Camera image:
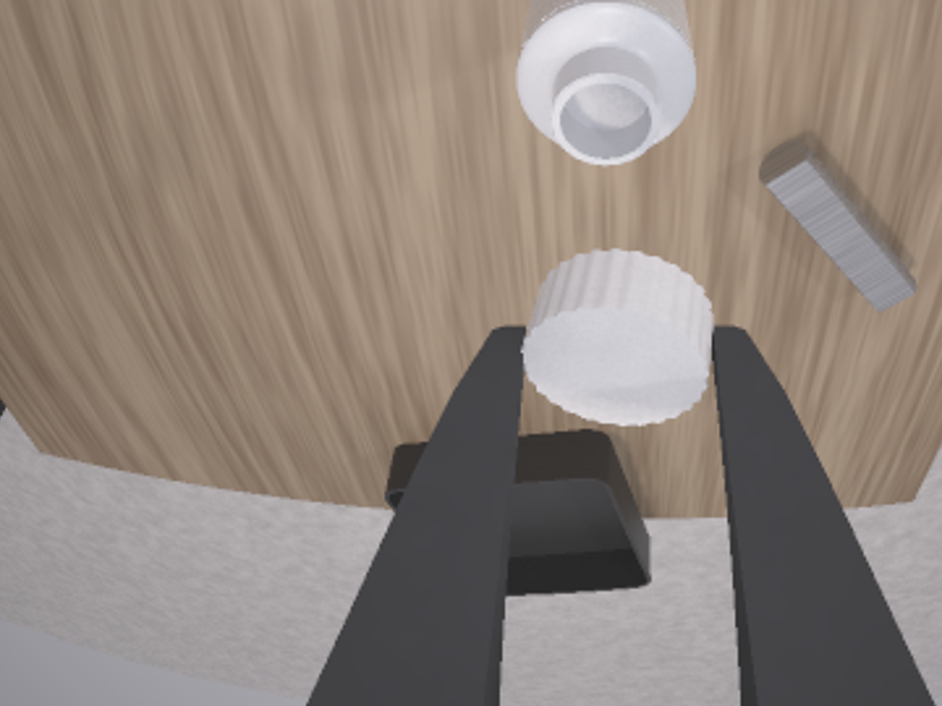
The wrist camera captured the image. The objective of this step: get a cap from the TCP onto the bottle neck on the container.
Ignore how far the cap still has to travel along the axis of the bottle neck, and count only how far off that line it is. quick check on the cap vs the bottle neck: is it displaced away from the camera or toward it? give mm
away from the camera, 4.0 mm

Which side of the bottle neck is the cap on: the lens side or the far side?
the far side

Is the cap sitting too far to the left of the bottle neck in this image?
No

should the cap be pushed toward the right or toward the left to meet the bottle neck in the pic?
toward the left

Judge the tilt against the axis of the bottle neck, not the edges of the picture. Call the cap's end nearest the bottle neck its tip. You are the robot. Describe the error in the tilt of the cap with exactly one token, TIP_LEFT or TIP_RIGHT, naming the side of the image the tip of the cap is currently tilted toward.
TIP_RIGHT
